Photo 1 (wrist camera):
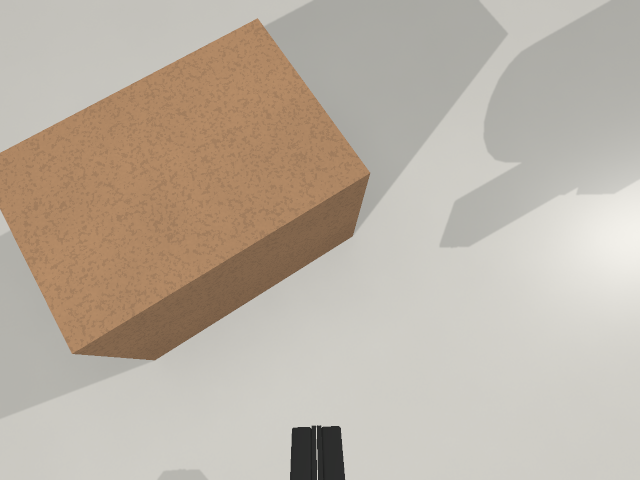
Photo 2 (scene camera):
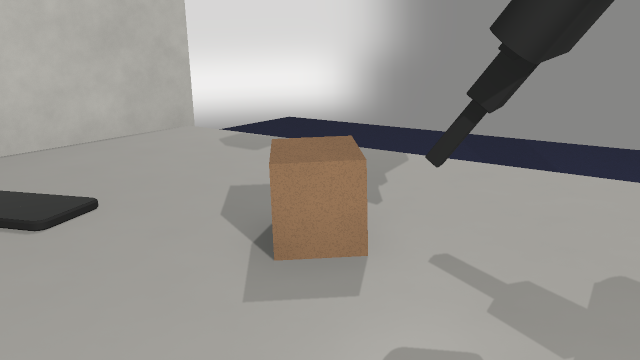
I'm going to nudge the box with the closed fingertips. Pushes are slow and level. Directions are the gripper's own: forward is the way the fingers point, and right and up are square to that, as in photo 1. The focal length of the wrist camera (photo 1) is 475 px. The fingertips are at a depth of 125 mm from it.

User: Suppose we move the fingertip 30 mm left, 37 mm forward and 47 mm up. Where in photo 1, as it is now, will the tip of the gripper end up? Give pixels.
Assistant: (209, 227)

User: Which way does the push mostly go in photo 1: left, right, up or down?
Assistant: up

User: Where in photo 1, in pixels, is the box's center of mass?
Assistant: (201, 207)

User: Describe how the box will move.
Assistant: It slides along with almost no turn.

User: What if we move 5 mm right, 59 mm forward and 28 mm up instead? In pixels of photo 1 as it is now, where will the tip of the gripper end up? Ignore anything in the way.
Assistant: (325, 251)
